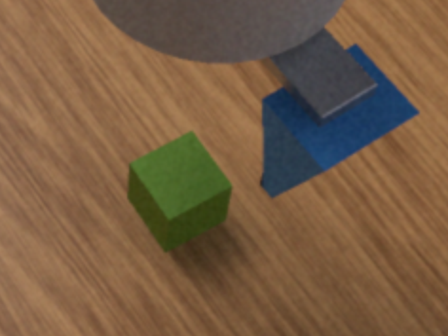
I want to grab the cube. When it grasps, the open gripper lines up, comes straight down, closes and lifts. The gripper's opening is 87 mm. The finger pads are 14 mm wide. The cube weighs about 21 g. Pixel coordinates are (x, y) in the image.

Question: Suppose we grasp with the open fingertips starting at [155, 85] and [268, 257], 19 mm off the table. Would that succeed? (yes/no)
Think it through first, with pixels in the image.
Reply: Way in: clear.
The fingers overlap it by 9 mm from their tips.
Width at the pads: 28 mm
Once gripped, the pads press on it head-on.
Weight: about 21 g
Center of mass: [178, 192], 12 mm horizontally from the middle of where it's gripped
The pads can hold that.
Answer: yes
